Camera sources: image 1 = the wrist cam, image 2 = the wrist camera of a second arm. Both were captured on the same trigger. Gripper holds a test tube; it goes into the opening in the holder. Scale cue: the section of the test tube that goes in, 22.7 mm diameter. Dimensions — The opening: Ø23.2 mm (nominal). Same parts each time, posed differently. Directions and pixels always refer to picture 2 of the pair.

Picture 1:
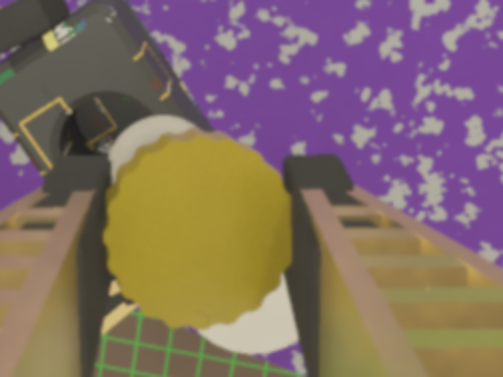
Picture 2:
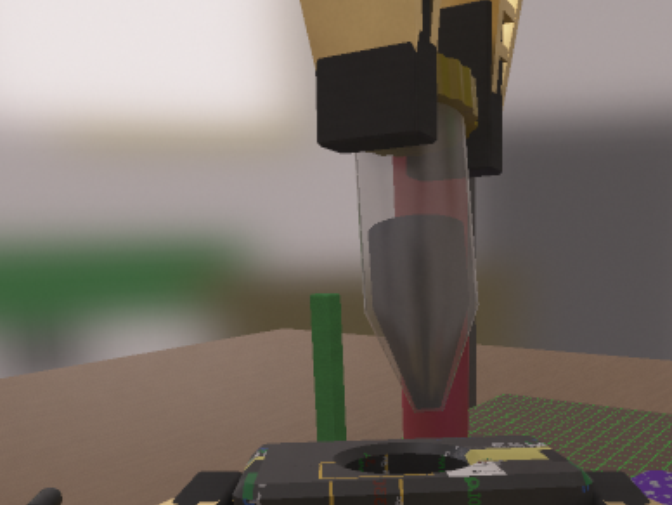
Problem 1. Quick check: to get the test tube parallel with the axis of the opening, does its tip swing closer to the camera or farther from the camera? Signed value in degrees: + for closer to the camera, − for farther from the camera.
-12

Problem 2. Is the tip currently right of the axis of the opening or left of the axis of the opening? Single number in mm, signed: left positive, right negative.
-4

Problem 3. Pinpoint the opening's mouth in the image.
(406, 456)

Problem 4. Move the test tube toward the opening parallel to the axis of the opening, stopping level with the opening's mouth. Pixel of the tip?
(428, 445)

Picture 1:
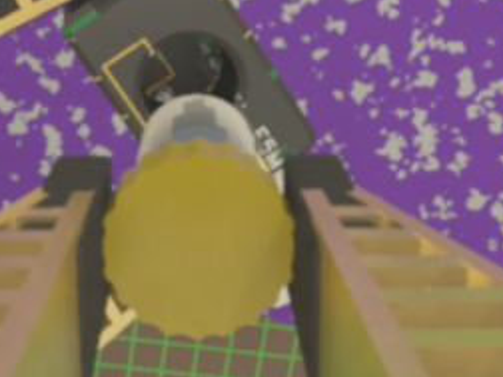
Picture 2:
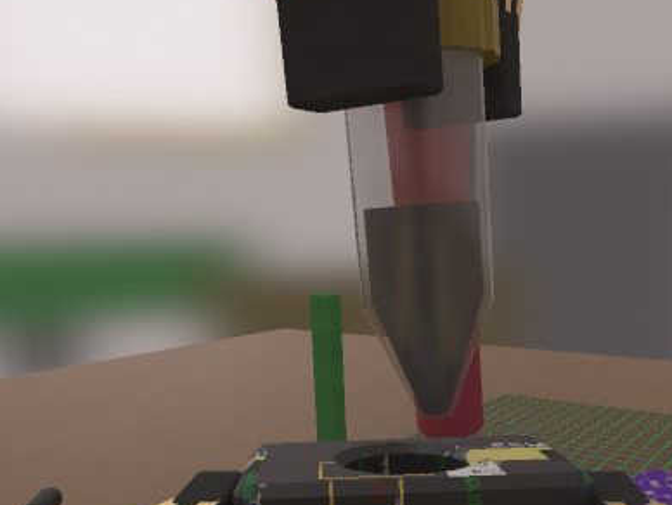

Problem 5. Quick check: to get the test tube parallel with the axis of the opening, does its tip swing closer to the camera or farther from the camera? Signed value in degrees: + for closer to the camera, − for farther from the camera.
7

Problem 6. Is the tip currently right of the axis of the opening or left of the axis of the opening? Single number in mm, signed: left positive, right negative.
-5

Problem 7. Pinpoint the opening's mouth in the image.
(406, 456)

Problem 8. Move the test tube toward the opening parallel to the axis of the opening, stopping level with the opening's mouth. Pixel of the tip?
(436, 459)

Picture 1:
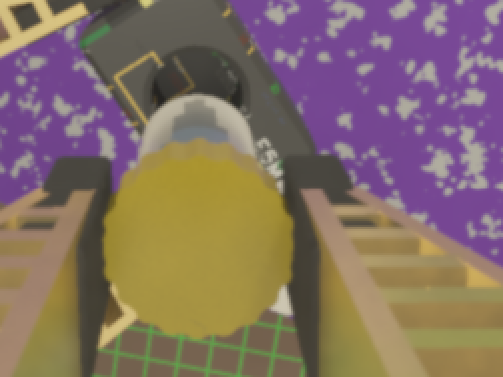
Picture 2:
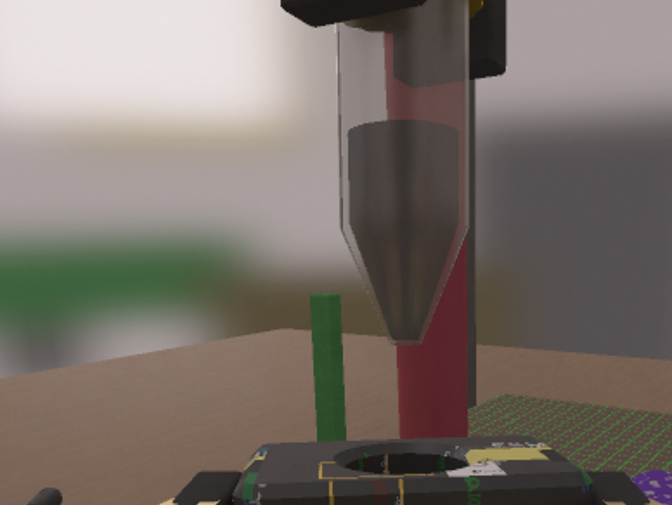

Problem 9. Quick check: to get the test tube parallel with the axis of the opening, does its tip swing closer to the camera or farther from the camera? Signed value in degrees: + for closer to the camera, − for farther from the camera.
0

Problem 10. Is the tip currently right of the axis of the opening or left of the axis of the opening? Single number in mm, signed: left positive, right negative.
0

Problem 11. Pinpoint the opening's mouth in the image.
(406, 456)

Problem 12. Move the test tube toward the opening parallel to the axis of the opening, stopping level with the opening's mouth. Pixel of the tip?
(406, 456)

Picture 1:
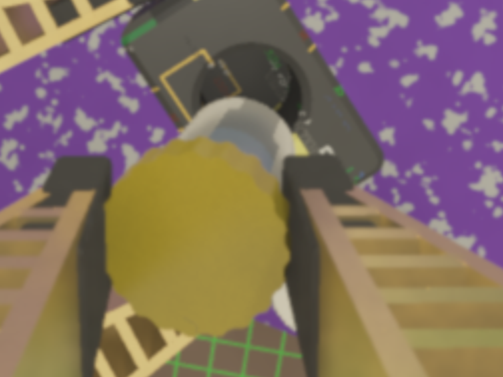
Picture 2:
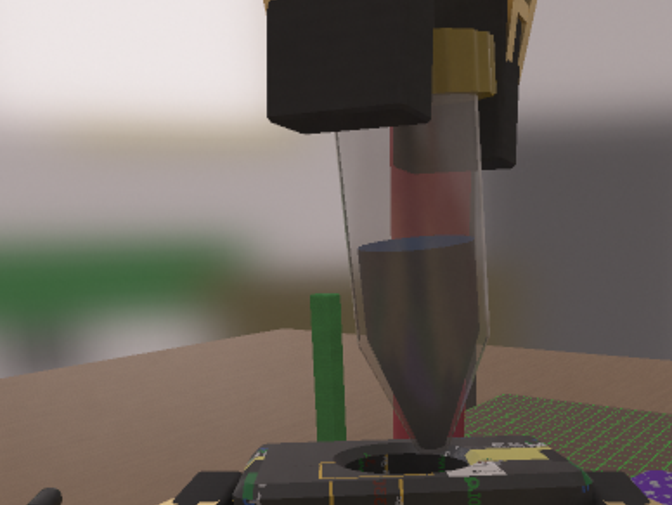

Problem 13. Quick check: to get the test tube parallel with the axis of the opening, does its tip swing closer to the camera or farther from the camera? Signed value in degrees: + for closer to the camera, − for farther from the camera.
11

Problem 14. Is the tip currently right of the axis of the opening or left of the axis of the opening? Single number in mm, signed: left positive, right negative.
-5

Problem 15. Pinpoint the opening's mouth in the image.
(406, 456)

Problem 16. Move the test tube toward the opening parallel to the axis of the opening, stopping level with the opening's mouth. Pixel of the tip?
(432, 459)
